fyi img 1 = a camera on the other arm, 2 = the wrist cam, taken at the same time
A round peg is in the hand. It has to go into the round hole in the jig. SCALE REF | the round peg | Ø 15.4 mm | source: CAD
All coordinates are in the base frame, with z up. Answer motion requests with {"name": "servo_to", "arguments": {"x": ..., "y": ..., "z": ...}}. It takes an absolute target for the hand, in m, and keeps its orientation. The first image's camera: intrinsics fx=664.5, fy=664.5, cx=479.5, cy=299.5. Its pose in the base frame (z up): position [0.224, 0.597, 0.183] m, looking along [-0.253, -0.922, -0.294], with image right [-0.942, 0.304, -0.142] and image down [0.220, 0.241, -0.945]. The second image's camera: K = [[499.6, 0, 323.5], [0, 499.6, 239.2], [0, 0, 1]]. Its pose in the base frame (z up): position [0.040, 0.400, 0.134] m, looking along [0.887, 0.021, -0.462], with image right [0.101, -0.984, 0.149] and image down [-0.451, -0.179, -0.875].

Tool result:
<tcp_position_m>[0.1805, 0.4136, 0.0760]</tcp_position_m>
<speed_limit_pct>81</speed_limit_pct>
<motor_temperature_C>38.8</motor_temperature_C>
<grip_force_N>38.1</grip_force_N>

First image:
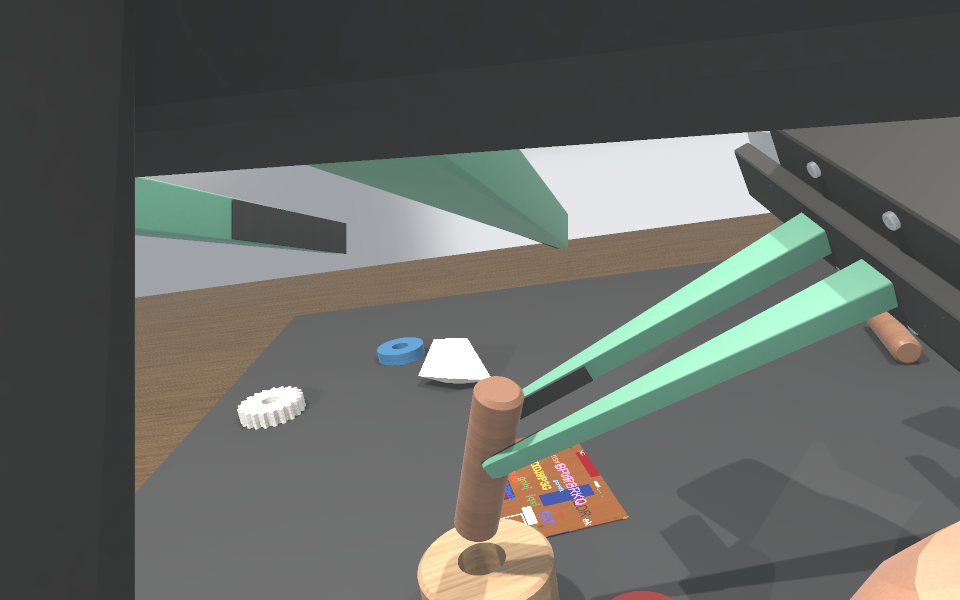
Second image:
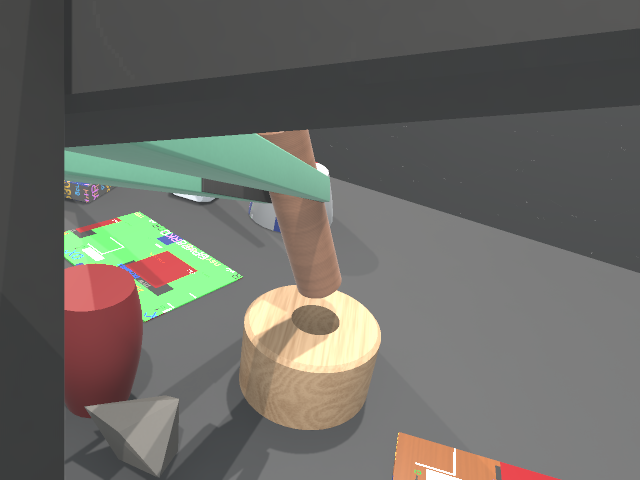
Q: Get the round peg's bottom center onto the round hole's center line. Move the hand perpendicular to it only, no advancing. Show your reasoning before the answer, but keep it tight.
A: Now at [0.1805, 0.4136, 0.0760]
Move by [-0.0003, -0.0004, 0.0000]
x: 0.1805 - 0.0003 = 0.1802
y: 0.4136 - 0.0004 = 0.4132
z: 0.0760 + 0.0000 = 0.0760
So: {"name": "servo_to", "arguments": {"x": 0.1802, "y": 0.4132, "z": 0.0760}}
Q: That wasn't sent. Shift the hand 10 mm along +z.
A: {"name": "servo_to", "arguments": {"x": 0.1805, "y": 0.4136, "z": 0.0860}}
